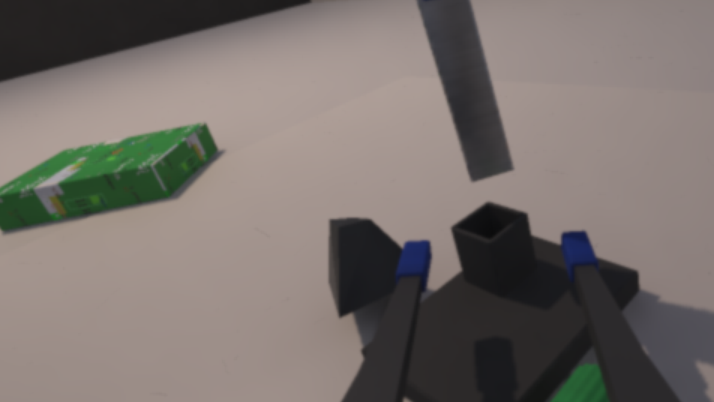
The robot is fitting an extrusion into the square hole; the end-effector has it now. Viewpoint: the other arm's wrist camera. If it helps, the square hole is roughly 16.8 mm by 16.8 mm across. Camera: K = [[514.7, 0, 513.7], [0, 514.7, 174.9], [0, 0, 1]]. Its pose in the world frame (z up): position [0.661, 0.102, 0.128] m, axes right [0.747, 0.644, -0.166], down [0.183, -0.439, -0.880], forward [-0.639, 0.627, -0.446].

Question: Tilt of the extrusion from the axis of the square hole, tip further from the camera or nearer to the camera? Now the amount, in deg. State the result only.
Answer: nearer, 3°
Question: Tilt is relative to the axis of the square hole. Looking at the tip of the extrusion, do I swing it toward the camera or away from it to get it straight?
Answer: Away
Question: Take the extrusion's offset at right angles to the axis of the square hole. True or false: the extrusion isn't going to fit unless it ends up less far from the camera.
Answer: True
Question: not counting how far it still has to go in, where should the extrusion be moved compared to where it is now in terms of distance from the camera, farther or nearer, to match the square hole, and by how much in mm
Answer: nearer, 1.7 mm
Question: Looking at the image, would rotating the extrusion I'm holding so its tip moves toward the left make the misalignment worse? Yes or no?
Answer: No
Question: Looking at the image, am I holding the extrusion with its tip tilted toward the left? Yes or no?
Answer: No
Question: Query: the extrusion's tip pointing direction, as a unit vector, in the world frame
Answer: [0.08, 0.01, -1.00]
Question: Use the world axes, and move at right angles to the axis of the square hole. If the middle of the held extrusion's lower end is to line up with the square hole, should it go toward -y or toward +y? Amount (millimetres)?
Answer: -y, 4.2 mm
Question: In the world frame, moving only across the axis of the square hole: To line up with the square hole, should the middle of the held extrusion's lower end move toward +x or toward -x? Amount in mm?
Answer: -x, 1.4 mm
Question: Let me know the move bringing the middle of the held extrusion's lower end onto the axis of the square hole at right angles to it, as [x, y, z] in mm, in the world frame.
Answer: [-1.4, -4.2, 0.0]
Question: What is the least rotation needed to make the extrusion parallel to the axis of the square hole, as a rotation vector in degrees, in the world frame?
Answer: [-1, 4, 0]
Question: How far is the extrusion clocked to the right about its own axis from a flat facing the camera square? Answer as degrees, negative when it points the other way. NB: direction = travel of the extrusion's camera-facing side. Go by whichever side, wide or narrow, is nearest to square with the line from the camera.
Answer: +3
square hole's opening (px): (489, 220)
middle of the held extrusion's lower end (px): (489, 168)
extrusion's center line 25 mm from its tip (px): (470, 99)
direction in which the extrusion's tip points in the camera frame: [0.23, 0.89, 0.40]
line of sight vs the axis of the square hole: 59°
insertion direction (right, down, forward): [0.17, 0.88, 0.45]
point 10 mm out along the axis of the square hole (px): (483, 195)
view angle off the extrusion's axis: 68°
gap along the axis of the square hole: 19.0 mm
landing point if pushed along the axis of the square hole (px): (499, 215)
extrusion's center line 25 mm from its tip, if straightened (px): (475, 98)
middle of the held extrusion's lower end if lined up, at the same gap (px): (478, 172)
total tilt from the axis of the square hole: 5°
